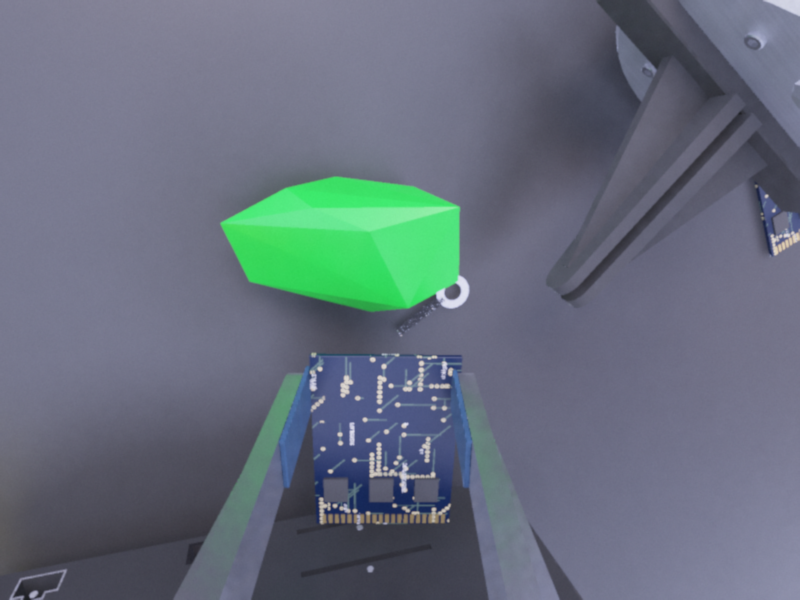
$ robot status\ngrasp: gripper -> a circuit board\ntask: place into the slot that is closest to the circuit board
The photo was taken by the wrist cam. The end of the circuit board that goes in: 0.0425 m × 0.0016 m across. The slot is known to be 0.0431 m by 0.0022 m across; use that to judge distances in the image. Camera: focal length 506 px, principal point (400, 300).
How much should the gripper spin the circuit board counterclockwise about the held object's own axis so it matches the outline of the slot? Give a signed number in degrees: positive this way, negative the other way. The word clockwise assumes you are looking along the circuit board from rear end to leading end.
+13
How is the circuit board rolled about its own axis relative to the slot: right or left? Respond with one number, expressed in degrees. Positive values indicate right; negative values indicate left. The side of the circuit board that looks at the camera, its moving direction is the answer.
-13
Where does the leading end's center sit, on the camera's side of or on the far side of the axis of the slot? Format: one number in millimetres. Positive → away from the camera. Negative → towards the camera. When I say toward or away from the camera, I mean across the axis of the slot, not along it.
+2
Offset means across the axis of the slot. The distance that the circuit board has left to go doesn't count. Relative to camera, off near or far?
Far
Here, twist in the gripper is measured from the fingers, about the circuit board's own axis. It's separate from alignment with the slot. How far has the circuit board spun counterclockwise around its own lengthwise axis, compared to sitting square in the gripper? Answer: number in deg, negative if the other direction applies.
+2
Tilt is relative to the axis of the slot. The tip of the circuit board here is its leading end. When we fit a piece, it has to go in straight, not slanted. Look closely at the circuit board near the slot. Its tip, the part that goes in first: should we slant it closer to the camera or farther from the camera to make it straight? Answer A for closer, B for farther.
A
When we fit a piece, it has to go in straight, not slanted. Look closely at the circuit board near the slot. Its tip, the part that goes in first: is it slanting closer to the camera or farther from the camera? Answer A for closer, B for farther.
B
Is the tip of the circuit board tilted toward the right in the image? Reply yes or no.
no
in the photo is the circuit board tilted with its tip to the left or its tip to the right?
left
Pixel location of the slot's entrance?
(368, 560)
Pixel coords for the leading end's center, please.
(382, 521)
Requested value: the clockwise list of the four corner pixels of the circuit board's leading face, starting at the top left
(318, 520), (447, 519), (447, 523), (317, 524)
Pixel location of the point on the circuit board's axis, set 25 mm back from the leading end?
(384, 459)
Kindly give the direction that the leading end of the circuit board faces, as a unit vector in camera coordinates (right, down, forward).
[-0.03, 0.93, 0.37]
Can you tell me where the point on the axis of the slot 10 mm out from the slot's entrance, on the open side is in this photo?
(366, 535)
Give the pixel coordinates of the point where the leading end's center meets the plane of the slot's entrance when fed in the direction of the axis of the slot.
(383, 553)
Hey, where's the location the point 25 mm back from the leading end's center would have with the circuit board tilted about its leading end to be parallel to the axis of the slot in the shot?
(381, 455)
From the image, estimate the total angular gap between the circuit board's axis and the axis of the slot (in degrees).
4
